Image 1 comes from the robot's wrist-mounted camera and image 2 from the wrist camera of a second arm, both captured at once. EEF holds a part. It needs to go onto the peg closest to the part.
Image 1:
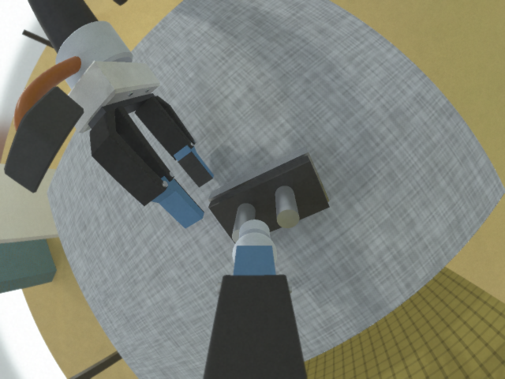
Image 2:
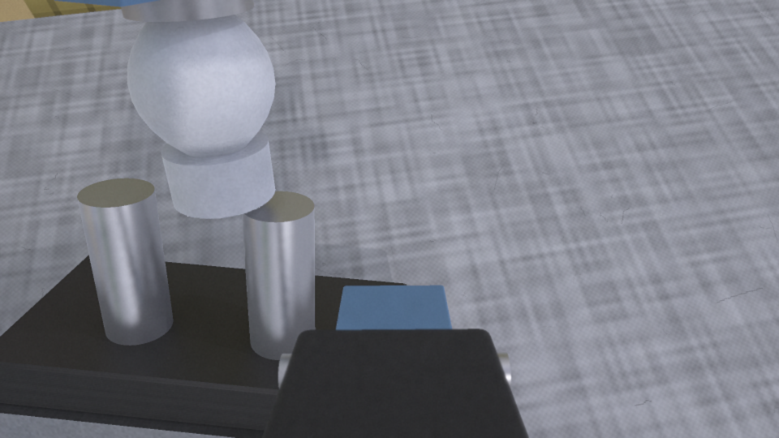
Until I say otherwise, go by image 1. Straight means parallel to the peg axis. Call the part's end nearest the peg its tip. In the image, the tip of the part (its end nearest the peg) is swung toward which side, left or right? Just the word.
left
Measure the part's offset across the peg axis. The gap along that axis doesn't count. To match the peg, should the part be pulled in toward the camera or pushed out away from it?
Pushed out
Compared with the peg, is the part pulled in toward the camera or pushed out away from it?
Pulled in
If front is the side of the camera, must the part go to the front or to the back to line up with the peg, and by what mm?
To the back, 8.4 mm.
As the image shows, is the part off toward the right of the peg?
Yes
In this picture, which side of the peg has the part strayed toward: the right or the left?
It has strayed toward the right.
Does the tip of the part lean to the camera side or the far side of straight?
It leans to the far side, by 5°.
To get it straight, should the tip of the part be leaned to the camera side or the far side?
Lean it 5° to the camera side.
